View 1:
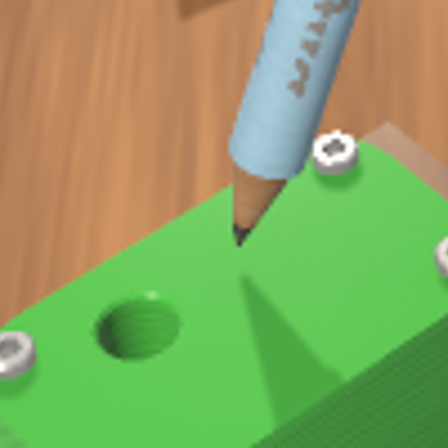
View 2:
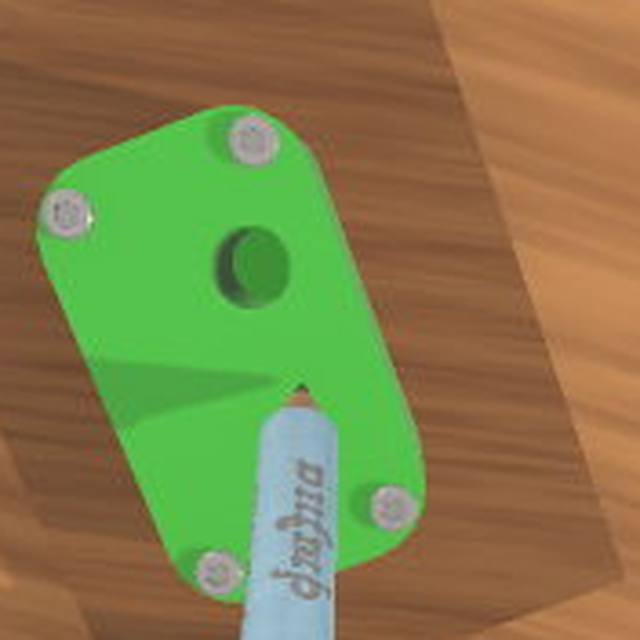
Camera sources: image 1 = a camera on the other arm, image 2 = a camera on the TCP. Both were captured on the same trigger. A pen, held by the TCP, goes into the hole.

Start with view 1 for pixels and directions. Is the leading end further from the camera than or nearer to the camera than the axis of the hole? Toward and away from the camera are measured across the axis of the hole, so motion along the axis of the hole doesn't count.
Further
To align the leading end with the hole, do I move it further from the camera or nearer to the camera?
Nearer
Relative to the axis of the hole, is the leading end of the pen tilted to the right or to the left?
Left
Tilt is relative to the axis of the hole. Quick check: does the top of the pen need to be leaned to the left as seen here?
Yes.
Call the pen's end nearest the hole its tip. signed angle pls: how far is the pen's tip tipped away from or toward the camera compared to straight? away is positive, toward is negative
-4°
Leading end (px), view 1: (237, 243)
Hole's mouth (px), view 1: (138, 326)
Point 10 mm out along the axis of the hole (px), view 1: (126, 268)
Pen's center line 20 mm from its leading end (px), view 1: (280, 114)
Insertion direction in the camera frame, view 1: [0.06, 0.79, 0.61]
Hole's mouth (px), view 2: (250, 269)
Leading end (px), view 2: (302, 386)
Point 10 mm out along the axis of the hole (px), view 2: (243, 272)
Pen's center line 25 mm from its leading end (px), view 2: (296, 488)
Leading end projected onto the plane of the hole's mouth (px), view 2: (303, 385)
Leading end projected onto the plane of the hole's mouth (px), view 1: (240, 255)
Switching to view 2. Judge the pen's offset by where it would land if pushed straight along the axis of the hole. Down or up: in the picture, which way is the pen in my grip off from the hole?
down
